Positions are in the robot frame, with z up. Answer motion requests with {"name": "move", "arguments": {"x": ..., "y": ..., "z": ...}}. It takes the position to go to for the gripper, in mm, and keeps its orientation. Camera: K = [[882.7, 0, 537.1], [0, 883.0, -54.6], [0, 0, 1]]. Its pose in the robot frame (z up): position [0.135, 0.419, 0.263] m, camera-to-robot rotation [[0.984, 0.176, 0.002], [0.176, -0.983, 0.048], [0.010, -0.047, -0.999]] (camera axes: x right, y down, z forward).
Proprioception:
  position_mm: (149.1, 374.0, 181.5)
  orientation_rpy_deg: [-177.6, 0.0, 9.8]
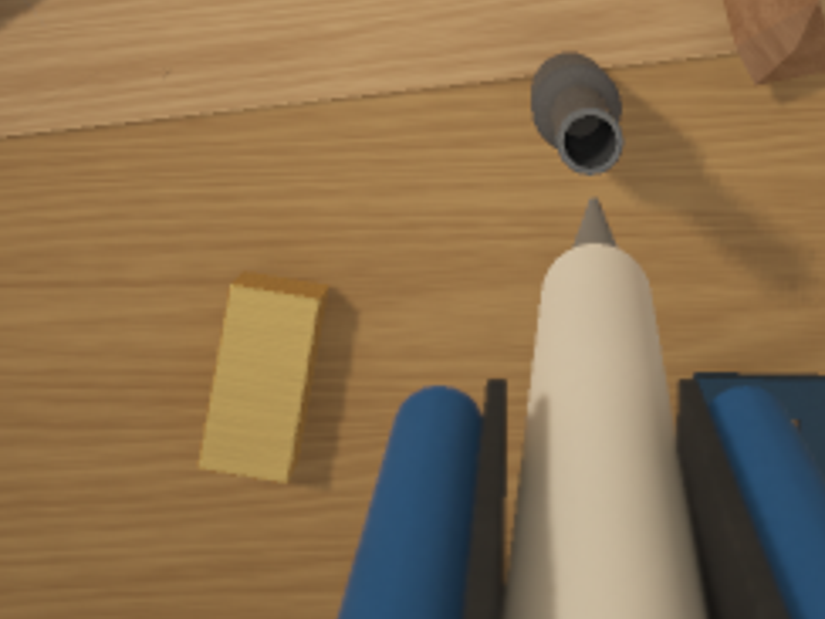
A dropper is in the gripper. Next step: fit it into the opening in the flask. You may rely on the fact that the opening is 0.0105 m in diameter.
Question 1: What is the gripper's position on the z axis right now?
181.5 mm

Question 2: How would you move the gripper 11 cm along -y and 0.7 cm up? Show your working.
Now at (149.1, 374.0, 181.5)
Move by (0.0, -110.0, 7.0)
x: 149.1 + 0.0 = 149.1
y: 374.0 - 110.0 = 264.0
z: 181.5 + 7.0 = 188.5
So: {"name": "move", "arguments": {"x": 149.1, "y": 264.0, "z": 188.5}}

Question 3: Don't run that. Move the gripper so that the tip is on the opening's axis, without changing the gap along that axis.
{"name": "move", "arguments": {"x": 148.6, "y": 381.1, "z": 181.5}}
